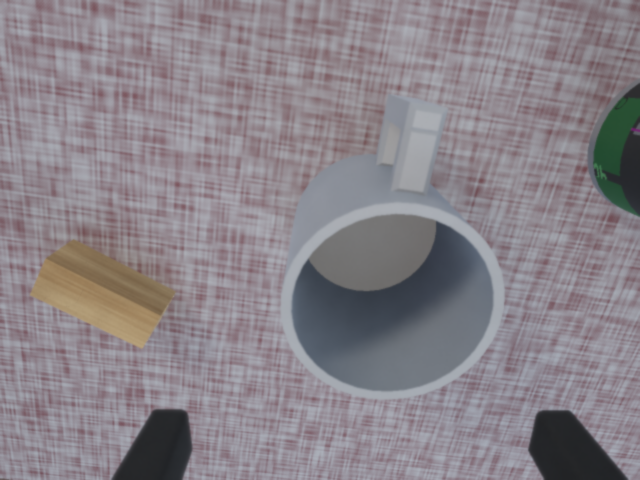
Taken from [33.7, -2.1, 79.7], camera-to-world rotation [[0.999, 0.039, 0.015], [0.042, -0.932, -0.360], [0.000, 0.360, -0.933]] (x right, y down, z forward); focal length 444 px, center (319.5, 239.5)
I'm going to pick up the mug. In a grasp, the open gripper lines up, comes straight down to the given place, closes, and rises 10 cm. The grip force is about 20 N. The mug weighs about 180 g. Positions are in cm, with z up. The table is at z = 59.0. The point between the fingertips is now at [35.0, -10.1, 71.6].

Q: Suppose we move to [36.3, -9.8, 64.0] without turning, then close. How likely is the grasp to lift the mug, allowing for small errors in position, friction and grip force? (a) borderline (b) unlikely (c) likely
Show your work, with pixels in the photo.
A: Open fingertips: [276, 280] and [482, 281]
Their height above the table: 5.0 cm
Way in: clear.
The fingers overlap it by 3.0 cm from their tips.
Width at the pads: 7.2 cm
Once gripped, the pads press on it about 5° from head-on.
Weight: about 180 g
Center of mass: [378, 241], 1.1 cm horizontally from the middle of where it's gripped
The pads can hold that.
Answer: c

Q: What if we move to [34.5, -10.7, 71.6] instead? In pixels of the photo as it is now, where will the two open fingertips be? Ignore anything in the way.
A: [173, 449] and [508, 450]

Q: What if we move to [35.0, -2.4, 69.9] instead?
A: [189, 87] and [574, 88]

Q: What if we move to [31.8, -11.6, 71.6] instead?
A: [65, 475] and [391, 476]

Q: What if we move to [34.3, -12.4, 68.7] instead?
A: [197, 416] and [452, 417]
